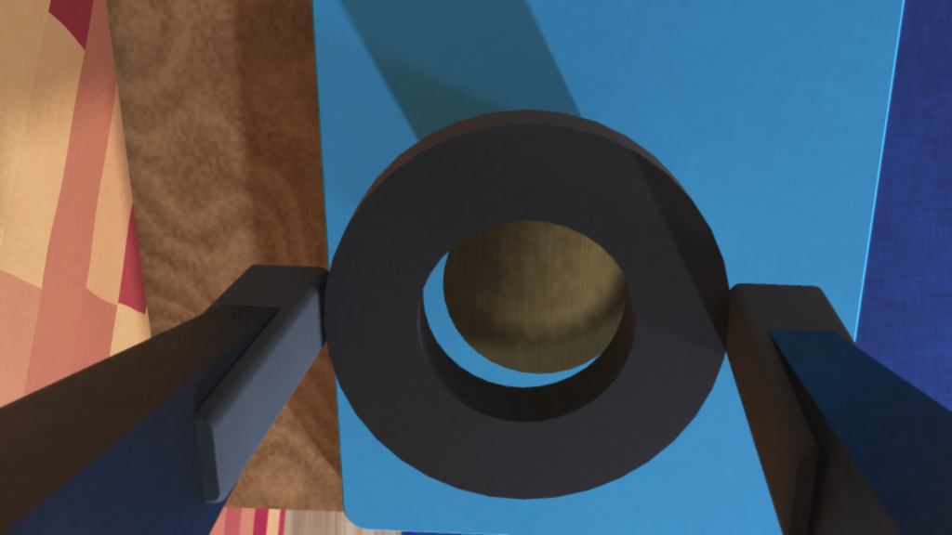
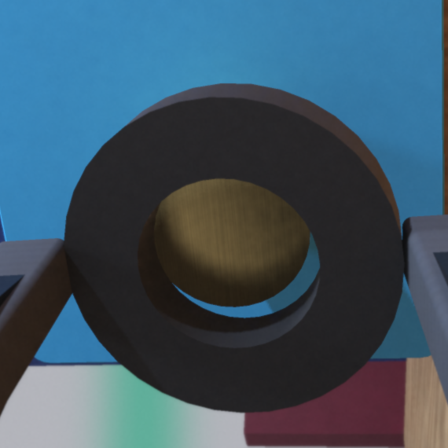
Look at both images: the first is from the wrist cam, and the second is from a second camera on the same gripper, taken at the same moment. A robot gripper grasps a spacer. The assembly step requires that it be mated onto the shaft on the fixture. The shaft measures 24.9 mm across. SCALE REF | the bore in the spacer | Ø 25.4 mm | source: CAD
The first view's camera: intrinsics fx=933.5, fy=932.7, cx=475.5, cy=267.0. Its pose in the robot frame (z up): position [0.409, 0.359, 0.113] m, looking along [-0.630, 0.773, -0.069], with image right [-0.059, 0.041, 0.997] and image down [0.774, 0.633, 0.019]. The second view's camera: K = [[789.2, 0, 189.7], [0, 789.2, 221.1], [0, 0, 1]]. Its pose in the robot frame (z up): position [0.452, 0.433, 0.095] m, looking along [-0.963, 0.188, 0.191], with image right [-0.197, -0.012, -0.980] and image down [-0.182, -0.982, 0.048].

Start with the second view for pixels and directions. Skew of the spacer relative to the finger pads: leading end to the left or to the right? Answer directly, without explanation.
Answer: Right

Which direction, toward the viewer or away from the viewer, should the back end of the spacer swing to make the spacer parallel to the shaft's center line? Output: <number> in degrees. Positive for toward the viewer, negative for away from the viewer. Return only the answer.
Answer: 1

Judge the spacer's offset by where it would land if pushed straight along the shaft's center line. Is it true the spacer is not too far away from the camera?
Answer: Yes

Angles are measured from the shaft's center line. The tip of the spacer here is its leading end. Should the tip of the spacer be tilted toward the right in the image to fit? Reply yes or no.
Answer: no

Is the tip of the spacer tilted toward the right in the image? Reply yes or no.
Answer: yes
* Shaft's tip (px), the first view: (539, 286)
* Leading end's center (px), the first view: (524, 296)
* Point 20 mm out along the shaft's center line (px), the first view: (537, 352)
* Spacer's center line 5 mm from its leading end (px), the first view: (525, 311)
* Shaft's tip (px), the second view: (227, 233)
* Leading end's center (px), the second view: (237, 241)
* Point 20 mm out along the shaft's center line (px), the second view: (209, 290)
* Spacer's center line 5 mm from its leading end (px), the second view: (231, 254)
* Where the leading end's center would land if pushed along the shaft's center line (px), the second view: (239, 232)
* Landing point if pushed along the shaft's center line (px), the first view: (524, 286)

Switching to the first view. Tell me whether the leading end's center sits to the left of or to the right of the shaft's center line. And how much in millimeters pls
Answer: 1.8 mm left

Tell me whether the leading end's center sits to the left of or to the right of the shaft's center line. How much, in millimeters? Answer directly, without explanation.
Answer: 1.8 mm left
